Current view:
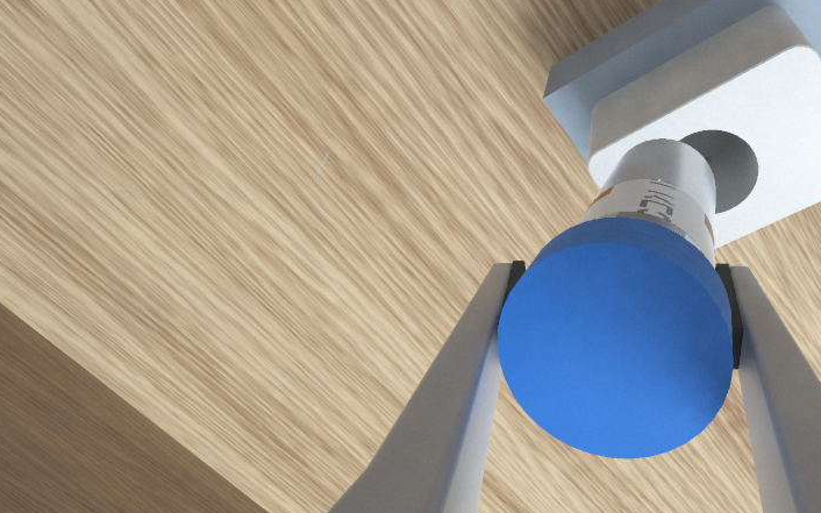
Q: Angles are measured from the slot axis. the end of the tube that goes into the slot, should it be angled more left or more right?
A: left
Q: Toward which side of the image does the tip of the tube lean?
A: Right
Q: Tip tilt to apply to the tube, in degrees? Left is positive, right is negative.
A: +4.7°
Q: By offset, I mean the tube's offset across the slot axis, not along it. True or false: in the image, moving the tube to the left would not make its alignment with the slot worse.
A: False
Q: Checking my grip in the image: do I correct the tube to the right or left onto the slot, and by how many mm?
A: Right, 13.5 mm
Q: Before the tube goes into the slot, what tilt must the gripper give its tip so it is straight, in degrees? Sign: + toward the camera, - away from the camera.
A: +16.3°
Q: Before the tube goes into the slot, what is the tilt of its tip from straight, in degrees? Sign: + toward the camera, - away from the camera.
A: -16.3°
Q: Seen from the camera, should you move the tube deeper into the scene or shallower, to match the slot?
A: Deeper
